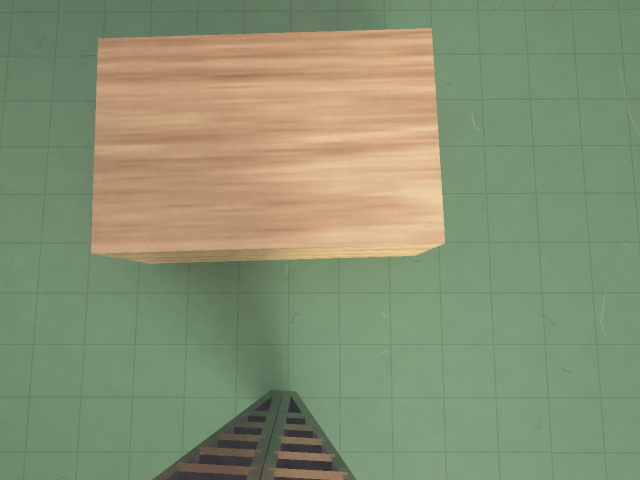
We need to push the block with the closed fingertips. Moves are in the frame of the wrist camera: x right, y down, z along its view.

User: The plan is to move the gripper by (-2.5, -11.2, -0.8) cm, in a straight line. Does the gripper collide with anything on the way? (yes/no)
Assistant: yes

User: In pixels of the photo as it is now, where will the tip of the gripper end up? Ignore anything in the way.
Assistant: (186, 12)
